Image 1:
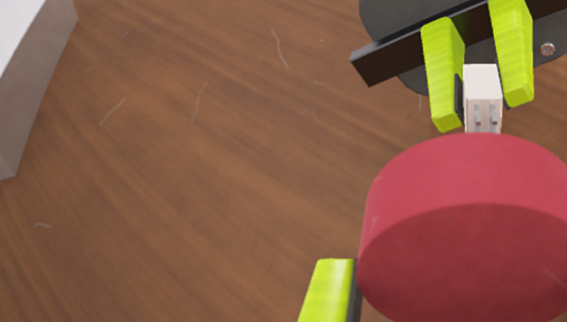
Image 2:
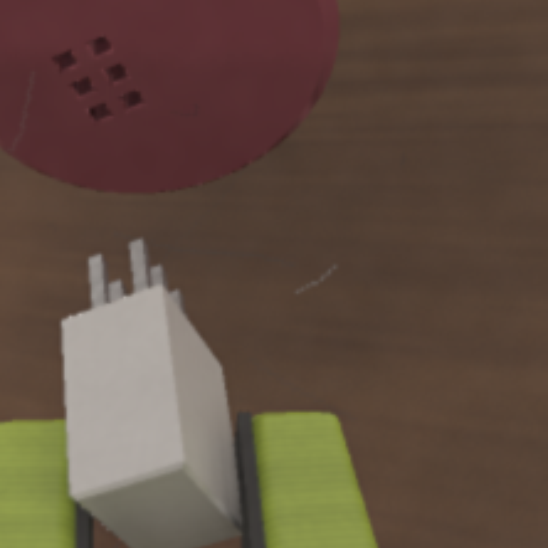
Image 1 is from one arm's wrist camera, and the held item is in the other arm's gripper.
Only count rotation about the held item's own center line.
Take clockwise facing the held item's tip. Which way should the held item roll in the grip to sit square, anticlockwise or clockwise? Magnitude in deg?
24.7 degrees anticlockwise
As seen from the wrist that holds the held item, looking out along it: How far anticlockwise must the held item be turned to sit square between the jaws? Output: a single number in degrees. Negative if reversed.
-24.7
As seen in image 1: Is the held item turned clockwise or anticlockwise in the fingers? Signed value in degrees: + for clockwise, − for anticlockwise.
24.7
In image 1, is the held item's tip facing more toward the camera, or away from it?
Toward
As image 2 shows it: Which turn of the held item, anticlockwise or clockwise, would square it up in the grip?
Clockwise
